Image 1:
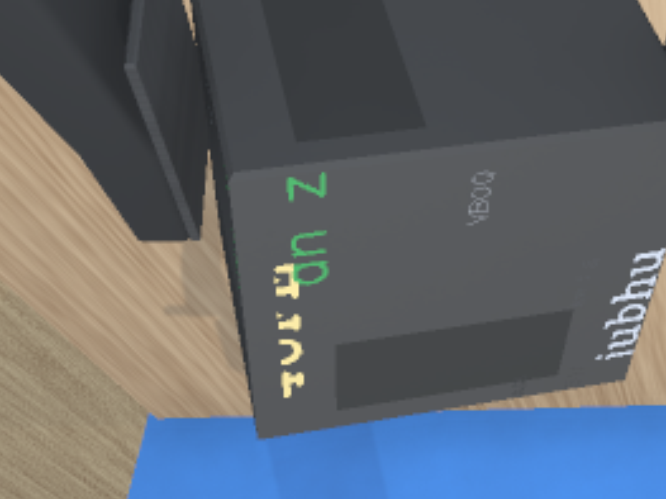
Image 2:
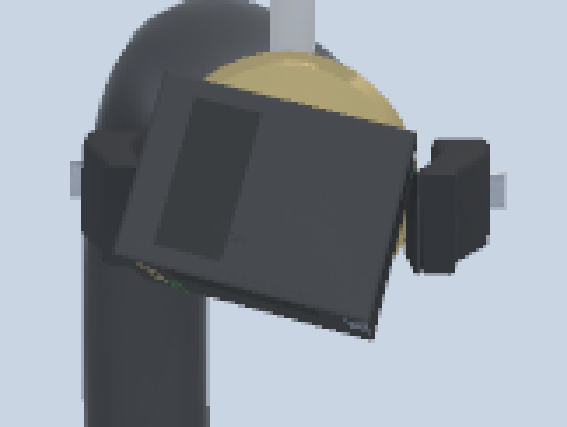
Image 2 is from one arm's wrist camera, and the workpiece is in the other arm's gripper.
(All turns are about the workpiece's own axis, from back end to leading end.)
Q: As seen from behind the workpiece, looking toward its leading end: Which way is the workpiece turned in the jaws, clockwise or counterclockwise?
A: counterclockwise
